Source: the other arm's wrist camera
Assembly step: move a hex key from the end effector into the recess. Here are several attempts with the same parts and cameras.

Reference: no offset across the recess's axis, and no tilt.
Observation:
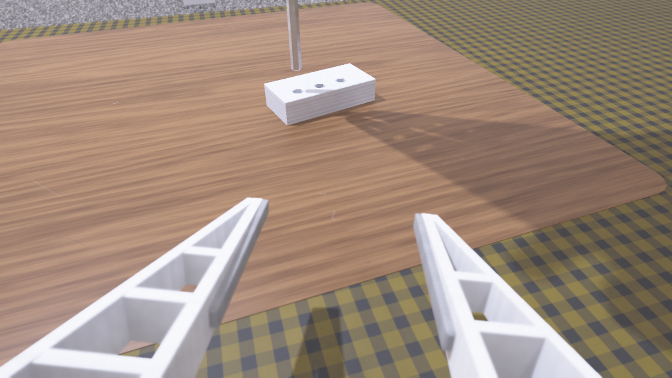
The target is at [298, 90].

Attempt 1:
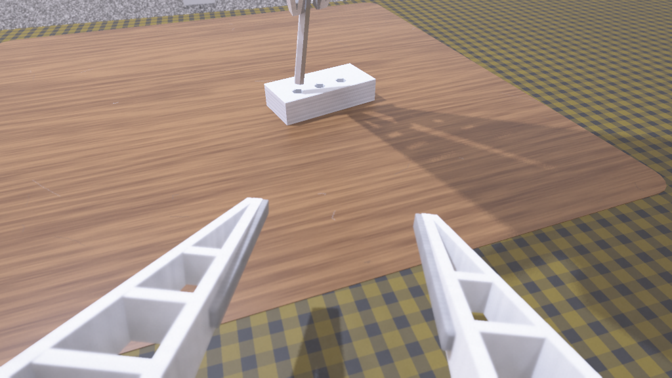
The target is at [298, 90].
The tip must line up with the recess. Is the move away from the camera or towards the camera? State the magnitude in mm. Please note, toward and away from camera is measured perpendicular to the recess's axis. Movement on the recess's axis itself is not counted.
Away, 1.5 mm

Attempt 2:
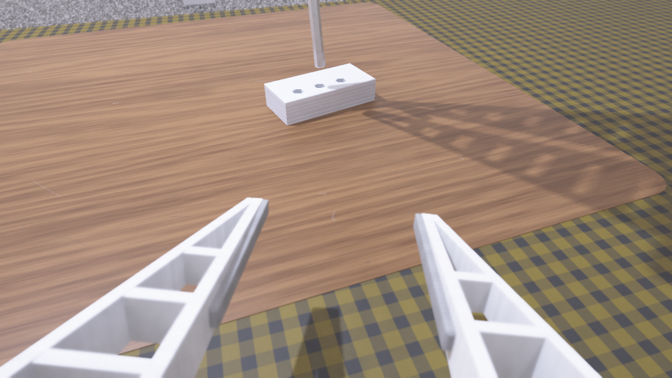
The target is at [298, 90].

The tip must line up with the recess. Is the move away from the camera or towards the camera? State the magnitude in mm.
Towards, 3.5 mm
